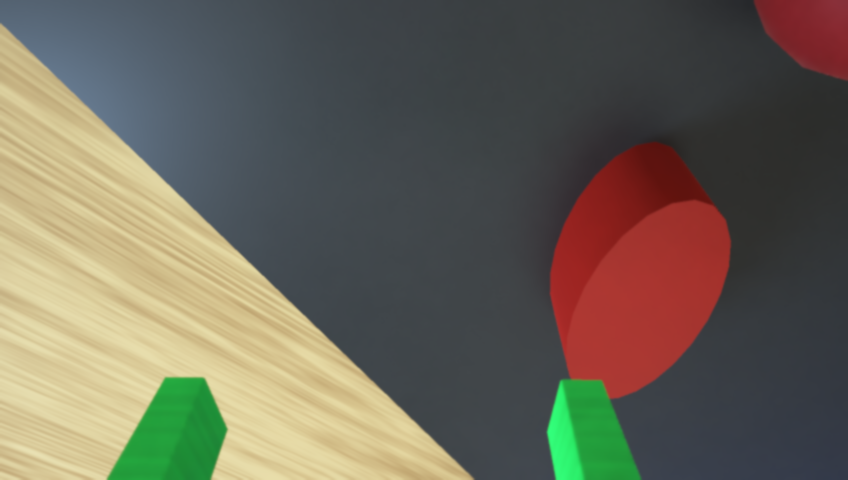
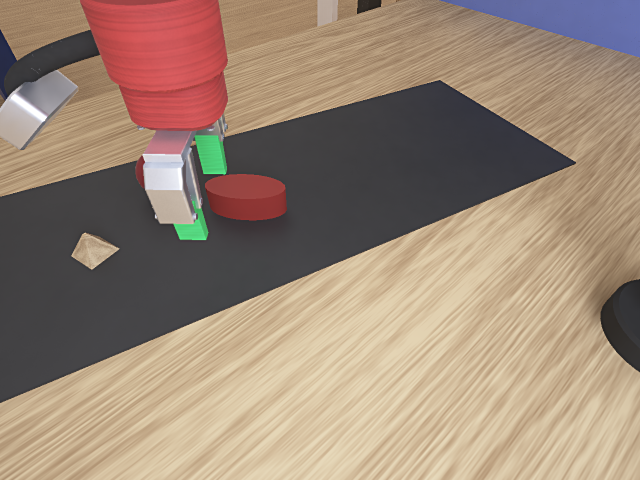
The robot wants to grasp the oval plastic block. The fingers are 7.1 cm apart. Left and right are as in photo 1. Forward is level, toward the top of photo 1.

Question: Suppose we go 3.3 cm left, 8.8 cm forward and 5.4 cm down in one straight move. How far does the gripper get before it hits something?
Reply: All the way
